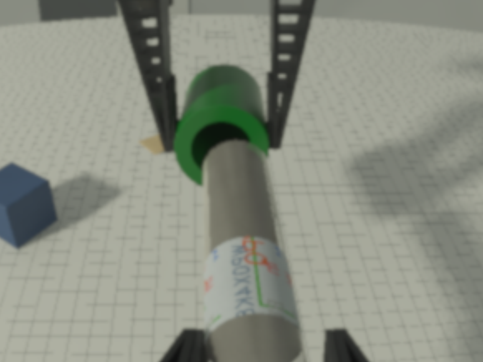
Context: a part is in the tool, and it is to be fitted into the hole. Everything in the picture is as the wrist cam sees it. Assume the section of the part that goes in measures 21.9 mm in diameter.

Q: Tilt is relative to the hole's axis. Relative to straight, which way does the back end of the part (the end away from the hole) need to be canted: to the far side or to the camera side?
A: Camera side
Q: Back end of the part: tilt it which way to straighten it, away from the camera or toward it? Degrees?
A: Toward the camera, 3°
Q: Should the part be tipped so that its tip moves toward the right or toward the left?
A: Its tip should move toward the right.
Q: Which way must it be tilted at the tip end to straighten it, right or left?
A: right
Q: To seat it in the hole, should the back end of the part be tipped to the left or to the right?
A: left
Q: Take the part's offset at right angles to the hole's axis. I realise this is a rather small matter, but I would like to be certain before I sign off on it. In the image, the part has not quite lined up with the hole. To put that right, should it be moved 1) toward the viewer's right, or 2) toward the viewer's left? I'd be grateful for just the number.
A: 2
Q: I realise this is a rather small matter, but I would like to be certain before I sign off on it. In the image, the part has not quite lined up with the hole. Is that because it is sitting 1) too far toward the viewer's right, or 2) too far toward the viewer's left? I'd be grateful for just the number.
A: 1
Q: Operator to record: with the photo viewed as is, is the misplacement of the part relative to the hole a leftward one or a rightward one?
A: Rightward
